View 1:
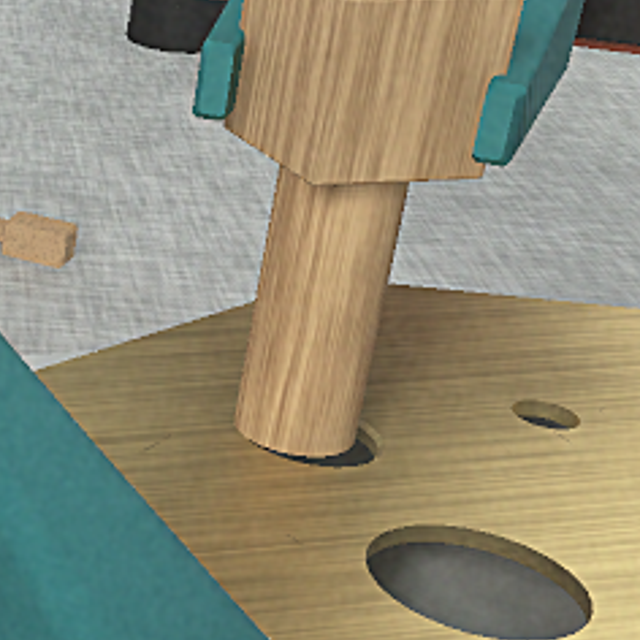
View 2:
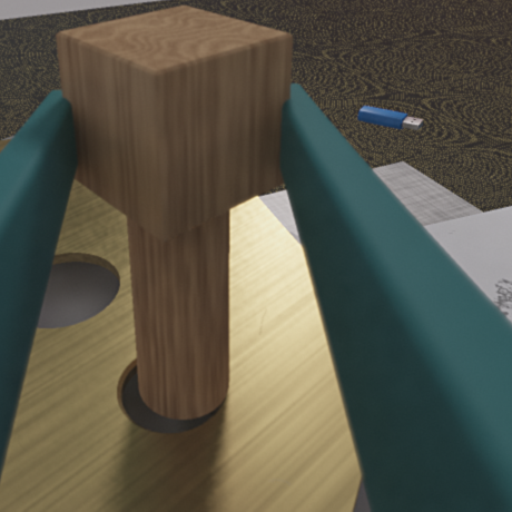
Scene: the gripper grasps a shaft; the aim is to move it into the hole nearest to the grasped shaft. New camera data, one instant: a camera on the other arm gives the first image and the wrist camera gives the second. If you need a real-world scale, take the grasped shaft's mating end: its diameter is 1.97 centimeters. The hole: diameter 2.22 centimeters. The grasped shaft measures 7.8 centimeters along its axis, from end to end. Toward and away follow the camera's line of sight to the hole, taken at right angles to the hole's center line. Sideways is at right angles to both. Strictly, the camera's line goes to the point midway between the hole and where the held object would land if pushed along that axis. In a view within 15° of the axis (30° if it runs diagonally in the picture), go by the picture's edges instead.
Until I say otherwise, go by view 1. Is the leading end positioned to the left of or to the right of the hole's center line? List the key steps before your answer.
Leading end at [293, 428], hole at [310, 432]
Gap along the axis ≈ 0.3 mm
Pushed straight in, it lands at [293, 430]
Its miss has a component of 16.6 px to the left
Scale that way ≈ 6.24 px/mm
Offset = 16.6 / 6.24 = 2.7 mm
=> left

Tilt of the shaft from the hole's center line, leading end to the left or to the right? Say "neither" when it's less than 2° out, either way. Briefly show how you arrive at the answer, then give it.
Leading end at [293, 428]
50 mm back along its center line: [348, 149]
If it were straight, that would be at [353, 150]
The difference has a component of 5.2 px to the left
At about 6.71 px/mm, that's 5.2 / 6.71 = 0.8 mm
Its upper end leans asin(0.8 / 50) = 1° that way, so its leading end points to the right
=> neither
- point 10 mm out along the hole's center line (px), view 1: [321, 380]
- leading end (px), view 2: [184, 381]
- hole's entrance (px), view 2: [172, 385]
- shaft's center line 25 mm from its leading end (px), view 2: [181, 287]
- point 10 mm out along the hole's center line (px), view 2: [169, 350]
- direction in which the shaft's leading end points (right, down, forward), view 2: [0.02, 0.92, 0.39]
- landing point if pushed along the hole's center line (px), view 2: [184, 382]

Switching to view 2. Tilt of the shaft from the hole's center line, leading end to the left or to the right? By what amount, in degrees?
1° left

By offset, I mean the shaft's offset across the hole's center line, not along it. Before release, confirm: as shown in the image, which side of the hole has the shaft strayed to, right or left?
Right

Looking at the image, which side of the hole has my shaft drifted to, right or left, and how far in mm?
Right, 2.6 mm
